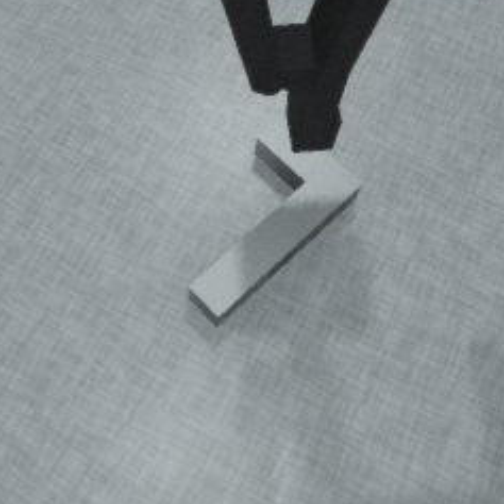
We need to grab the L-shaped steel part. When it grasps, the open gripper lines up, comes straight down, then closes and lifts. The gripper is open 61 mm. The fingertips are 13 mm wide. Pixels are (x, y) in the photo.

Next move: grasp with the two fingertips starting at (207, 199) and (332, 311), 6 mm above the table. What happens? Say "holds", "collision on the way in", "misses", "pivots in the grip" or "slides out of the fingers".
holds
